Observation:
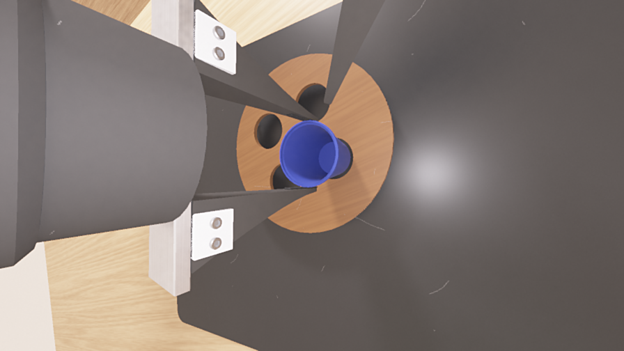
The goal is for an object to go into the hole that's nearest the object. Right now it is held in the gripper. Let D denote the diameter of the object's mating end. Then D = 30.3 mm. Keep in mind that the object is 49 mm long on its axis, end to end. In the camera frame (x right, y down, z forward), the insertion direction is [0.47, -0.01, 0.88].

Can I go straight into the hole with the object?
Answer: Yes. It's lined up and straight, so push it straight in.
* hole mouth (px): (333, 158)
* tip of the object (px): (333, 158)
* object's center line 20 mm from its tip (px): (324, 156)
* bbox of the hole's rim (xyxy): [314, 137, 353, 179]
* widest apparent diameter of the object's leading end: 35 px
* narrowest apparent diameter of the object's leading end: 32 px
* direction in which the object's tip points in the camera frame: [0.46, -0.01, 0.89]
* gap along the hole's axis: 0.0042 m
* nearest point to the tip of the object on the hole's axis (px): (331, 158)
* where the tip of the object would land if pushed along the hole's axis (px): (335, 158)
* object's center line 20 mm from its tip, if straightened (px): (324, 156)
